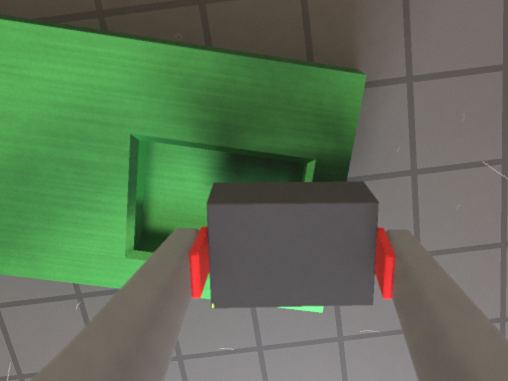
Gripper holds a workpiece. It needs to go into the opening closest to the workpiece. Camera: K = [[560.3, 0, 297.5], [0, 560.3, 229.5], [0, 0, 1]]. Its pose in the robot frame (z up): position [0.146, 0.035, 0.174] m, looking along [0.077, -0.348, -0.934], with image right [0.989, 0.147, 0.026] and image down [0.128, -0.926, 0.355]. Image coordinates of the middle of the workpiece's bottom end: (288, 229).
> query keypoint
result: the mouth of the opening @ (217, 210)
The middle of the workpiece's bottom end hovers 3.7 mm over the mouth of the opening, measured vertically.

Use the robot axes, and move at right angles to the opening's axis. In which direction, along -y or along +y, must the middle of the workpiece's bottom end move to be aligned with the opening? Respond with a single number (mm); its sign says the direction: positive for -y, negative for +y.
-2
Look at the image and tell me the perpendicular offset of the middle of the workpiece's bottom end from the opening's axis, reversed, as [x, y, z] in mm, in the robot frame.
[-21.3, 1.7, 0.0]
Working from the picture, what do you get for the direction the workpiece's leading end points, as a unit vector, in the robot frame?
[-0.03, -0.05, -1.00]
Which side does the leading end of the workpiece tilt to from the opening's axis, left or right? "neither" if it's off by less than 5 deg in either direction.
neither
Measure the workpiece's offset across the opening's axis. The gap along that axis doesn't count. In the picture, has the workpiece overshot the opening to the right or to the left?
It has overshot to the right.
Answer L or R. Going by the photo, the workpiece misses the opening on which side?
R
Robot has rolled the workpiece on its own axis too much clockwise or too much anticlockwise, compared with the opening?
anticlockwise
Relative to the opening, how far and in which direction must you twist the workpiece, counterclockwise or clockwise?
Twist it 8° clockwise.
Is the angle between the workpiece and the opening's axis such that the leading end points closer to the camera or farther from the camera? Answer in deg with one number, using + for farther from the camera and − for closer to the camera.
3
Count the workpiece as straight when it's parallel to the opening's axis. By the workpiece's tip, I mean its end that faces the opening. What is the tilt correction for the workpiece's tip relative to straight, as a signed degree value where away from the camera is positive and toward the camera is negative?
-3°
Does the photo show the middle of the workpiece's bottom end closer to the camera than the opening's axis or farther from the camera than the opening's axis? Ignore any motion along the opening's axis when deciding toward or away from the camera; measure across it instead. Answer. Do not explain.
Farther
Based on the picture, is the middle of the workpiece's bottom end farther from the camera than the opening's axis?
Yes
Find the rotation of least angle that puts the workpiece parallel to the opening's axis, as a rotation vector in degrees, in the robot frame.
[3, -2, 0]
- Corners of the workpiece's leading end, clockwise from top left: (213, 182), (363, 181), (359, 273), (217, 275)
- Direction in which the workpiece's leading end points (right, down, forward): [-0.06, -0.31, 0.95]
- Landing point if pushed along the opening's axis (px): (288, 224)
